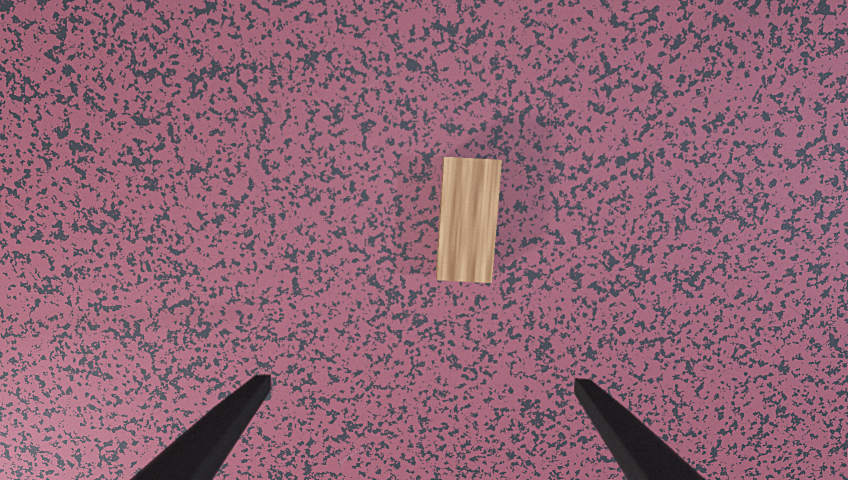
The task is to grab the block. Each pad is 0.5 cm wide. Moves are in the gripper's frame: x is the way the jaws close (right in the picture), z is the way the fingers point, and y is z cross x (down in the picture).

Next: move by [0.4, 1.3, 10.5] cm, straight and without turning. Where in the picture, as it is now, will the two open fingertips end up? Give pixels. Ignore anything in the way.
[346, 310] and [515, 312]

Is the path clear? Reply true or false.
false

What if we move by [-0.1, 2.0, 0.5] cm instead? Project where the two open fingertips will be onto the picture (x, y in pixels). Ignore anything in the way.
[277, 436] and [562, 440]
